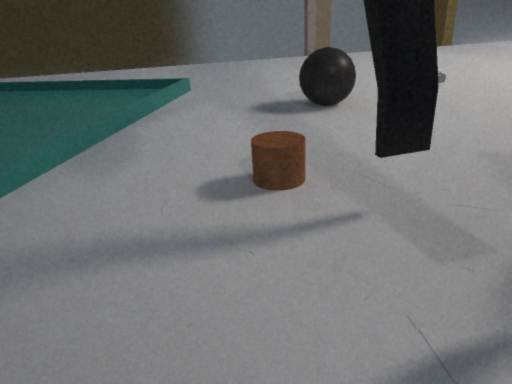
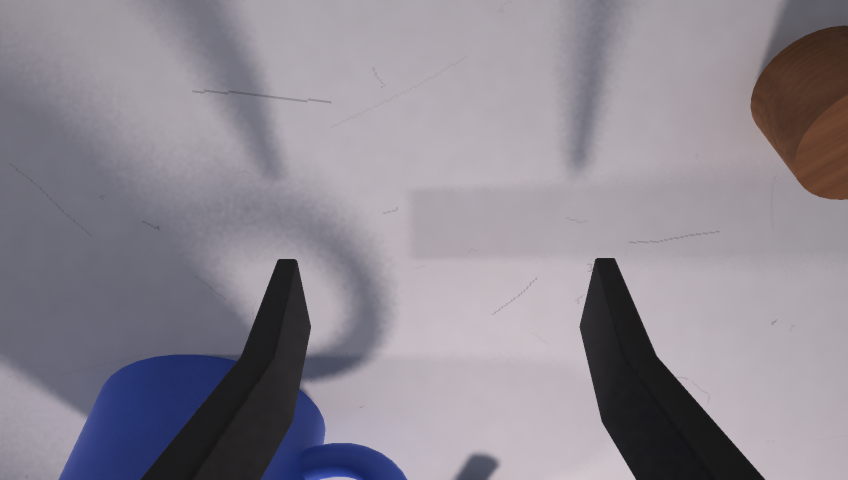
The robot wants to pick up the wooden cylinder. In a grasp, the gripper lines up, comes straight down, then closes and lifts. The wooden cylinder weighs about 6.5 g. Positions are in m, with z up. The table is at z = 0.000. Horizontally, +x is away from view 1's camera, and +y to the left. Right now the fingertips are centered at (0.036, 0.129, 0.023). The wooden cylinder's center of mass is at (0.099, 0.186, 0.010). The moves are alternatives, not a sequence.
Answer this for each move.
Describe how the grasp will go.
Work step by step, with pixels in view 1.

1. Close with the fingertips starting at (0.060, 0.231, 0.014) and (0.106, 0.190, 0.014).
Open fingertips: (169, 193) and (269, 148)
Their height above the table: 0.014 m
Way in: a finger hits the wooden cylinder at (291, 137).
Answer: A finger hits the wooden cylinder on the way in.

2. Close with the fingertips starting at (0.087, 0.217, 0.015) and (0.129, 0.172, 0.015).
Open fingertips: (210, 163) and (301, 130)
Their height above the table: 0.015 m
Way in: clear.
The fingers overlap it by 0.006 m from their tips.
Width at the pads: 0.024 m
Once gripped, the pads press on it about 10° from head-on.
Weight: about 6.5 g
Center of mass: (278, 159), 0.007 m horizontally from the middle of where it's gripped
The pads can hold that.
Answer: It's held firmly, and lifts cleanly.

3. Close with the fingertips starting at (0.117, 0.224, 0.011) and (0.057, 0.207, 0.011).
Open fingertips: (205, 150) and (230, 199)
Their height above the table: 0.011 m
Way in: clear.
Between the pads: nothing. They close 0.007 m to the side of it.
Answer: The fingers miss it, and close on air.
